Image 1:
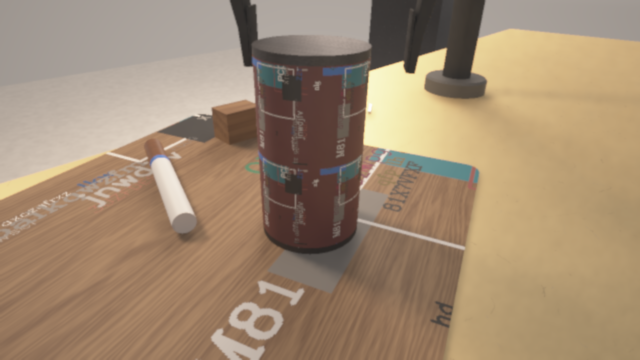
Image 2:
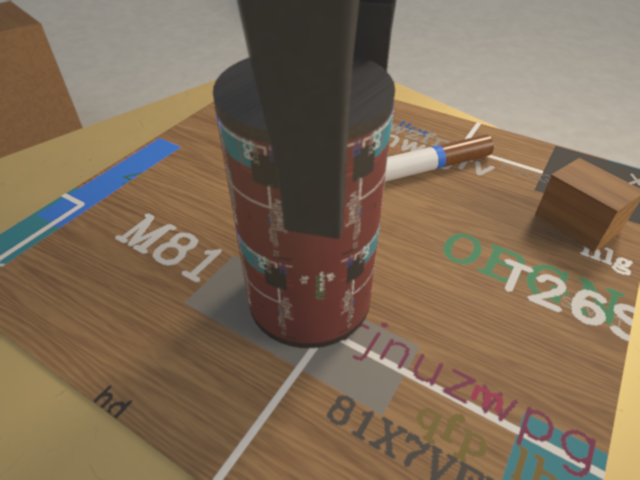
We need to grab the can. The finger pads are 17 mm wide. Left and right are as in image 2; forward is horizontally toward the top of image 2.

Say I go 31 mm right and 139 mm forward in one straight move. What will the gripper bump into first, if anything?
The can
